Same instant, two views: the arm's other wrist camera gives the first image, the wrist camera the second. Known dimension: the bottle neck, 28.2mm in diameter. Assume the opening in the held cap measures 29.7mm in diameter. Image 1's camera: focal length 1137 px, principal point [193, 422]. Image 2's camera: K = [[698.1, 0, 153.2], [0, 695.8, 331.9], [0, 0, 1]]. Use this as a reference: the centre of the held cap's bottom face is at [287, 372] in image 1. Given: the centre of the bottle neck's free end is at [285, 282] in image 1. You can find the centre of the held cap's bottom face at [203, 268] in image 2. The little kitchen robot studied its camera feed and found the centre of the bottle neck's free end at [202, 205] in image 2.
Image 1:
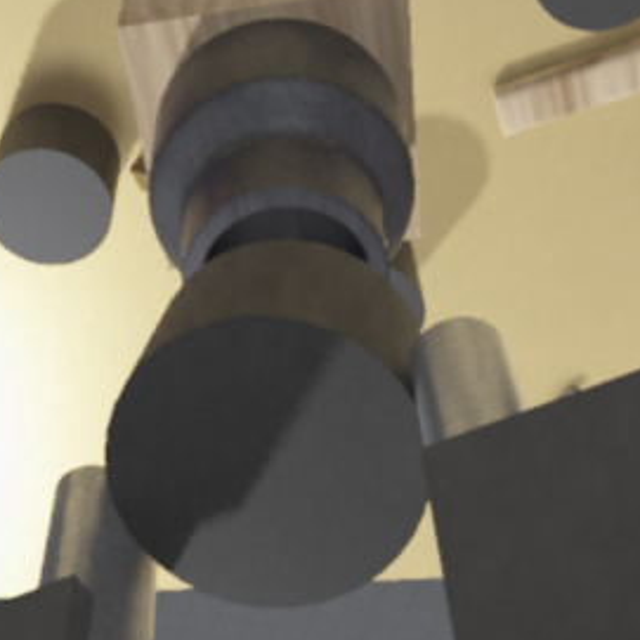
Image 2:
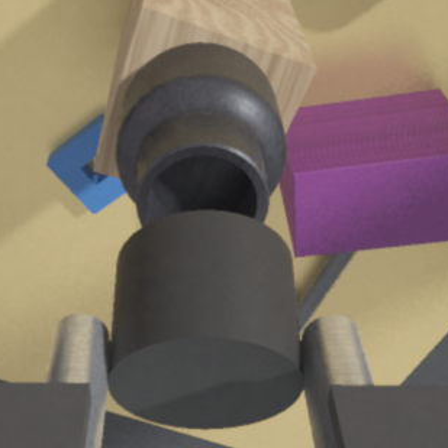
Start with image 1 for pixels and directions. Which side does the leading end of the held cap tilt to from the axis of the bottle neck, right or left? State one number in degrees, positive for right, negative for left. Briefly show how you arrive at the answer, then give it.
Leading end at [287, 372]
20 mm back along its center line: [269, 445]
If it were straight, that would be at [293, 487]
The difference has a component of 20.7 px left
At about 9.5 px/mm, that's 20.7 / 9.5 = 2.2 mm
Its back end leans asin(2.2 / 20) = 6° that way, so its leading end points right
=> 6

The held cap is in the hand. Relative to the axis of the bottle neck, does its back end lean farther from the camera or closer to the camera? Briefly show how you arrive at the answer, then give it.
If it were straight, the held cap would be seen about 38° from end-on
It's seen about 23° from end-on
Its back end leans 38 - 23 = 15° closer to the camera, so its leading end points farther from the camera
=> Closer

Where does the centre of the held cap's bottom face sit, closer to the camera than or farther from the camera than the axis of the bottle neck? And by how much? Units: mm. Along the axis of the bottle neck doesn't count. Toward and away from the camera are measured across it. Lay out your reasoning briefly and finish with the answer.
Image 1: leading end at [287, 372], bottle neck at [285, 282]
Image 2: leading end at [203, 268], bottle neck at [202, 205]
Let g be the gap along the axis, d the offset away from image 1's camera, and s the offset to the right in image 1
s ≈ -0.3 mm
In image 1 it looks 10.7 mm out along the axis: 0.55 g + 0.83 d = 10.7
In image 2 it looks 11.7 mm out along the axis: 0.51 g - 0.77 d - 0.39 s = 11.7
Solving: g = 21.1 mm, d = -1.1 mm
=> Closer, 1.1 mm
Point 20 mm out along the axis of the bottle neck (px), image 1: [290, 373]
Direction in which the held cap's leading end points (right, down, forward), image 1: [0.16, -0.43, 0.89]
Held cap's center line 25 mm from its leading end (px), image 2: [204, 385]
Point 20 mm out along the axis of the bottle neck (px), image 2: [204, 260]
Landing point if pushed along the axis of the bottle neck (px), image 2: [201, 210]
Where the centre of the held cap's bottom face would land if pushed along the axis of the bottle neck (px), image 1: [282, 275]
